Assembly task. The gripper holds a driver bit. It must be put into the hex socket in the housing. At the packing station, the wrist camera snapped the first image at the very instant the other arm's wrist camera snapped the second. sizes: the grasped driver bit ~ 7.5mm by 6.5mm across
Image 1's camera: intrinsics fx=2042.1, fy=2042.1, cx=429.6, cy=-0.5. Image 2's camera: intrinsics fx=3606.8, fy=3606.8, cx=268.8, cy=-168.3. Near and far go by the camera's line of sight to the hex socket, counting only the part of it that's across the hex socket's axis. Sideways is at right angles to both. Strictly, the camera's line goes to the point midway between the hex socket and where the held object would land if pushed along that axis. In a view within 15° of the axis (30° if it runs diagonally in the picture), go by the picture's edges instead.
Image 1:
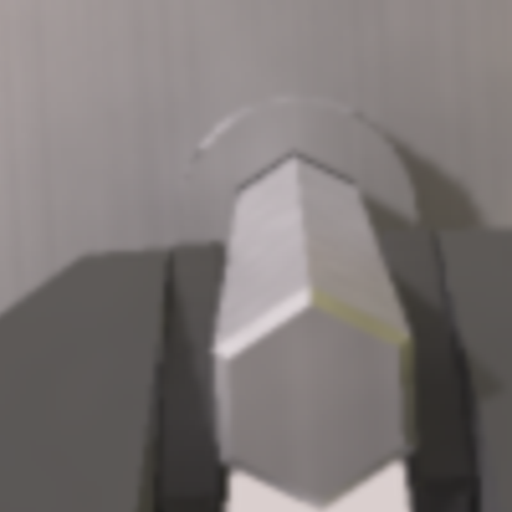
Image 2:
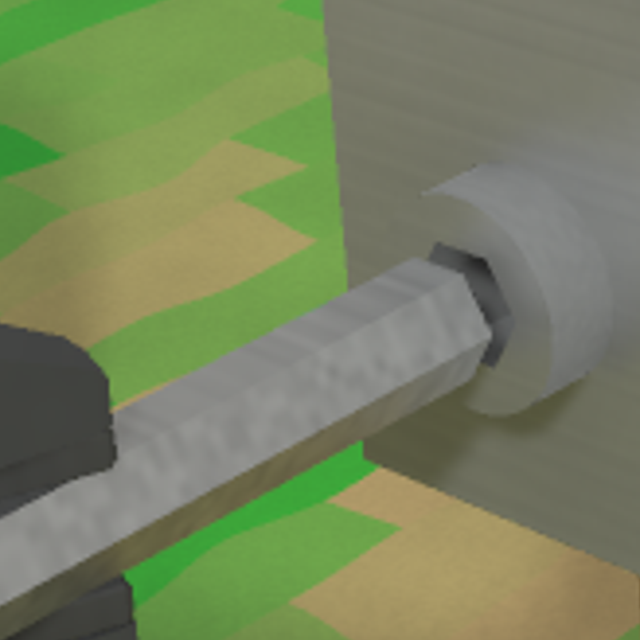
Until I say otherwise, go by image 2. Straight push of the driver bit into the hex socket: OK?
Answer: Yes. It's lined up and straight, so push it straight in.
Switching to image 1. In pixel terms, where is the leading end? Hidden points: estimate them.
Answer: [298, 222]
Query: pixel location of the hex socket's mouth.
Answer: [298, 220]
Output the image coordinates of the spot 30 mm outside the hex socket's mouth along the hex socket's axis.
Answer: [303, 310]
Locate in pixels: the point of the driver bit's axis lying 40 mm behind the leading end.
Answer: [312, 361]
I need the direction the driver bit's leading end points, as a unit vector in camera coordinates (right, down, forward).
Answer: [-0.08, -0.02, 1.00]
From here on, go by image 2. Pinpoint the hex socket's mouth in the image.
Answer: [465, 304]
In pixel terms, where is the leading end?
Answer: [448, 314]
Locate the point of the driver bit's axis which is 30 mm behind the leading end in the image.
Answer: [41, 533]
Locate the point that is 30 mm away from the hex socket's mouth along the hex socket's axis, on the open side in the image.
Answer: [60, 519]
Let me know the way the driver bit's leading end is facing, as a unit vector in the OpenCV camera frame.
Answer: [0.72, -0.29, 0.63]
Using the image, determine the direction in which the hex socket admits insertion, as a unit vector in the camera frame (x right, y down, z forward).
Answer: [0.72, -0.28, 0.63]
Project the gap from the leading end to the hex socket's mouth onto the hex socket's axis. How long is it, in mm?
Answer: 1 mm
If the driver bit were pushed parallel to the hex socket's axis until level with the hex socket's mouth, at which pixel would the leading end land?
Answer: [465, 305]
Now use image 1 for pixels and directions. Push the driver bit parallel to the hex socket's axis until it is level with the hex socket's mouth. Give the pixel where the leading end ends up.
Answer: [298, 219]
